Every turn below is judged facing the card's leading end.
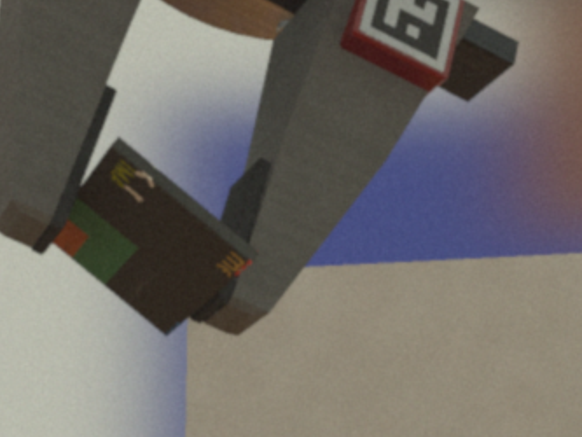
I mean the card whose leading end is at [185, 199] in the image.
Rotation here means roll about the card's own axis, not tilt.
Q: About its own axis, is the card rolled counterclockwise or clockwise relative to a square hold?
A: clockwise
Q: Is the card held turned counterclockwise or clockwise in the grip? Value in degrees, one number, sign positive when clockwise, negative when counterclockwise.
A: 17
